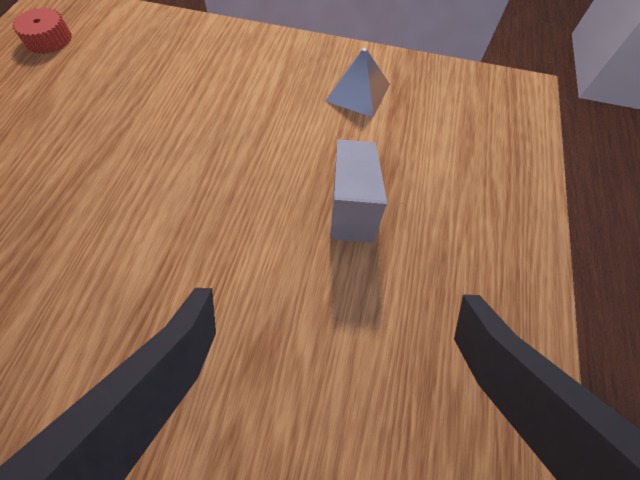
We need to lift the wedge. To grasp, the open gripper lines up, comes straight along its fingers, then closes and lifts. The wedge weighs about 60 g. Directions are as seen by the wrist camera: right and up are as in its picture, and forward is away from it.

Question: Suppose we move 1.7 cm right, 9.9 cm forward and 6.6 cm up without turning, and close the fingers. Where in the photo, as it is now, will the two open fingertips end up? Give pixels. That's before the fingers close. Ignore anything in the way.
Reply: [283, 181] and [429, 185]

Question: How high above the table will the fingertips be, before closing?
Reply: 2.6 cm

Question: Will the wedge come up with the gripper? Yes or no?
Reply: Yes
